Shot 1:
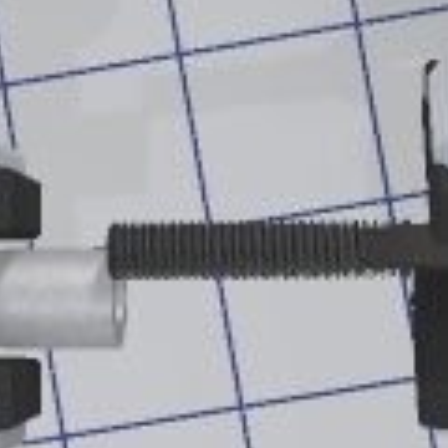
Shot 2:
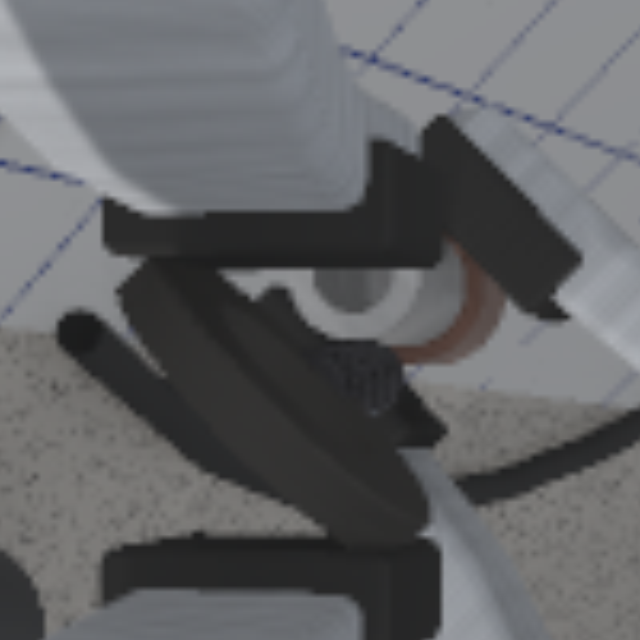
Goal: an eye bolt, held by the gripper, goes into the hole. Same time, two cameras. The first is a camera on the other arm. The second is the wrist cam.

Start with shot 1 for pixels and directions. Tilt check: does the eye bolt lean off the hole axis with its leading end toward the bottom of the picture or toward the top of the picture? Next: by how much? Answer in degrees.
0 degrees

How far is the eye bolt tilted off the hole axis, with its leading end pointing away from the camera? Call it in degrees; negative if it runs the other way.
5

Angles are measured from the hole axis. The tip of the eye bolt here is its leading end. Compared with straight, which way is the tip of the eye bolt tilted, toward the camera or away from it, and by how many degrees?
Away from the camera, 5°

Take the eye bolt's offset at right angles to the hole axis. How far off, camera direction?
6.8 mm too close to the camera.

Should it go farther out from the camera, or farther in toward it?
Farther out from the camera, 6.8 mm.
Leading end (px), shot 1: (112, 251)
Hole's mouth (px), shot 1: (119, 298)
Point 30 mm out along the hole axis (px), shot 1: (420, 298)
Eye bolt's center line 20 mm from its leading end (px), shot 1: (318, 249)
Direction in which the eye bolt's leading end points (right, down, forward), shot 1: [-0.94, 0.00, 0.34]
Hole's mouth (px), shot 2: (353, 272)
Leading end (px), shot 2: (368, 376)
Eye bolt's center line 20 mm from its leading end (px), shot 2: (324, 388)
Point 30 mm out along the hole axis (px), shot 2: (253, 246)
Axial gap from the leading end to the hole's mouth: 0.4 mm
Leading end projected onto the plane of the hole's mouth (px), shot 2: (369, 377)
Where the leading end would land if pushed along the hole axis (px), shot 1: (109, 251)
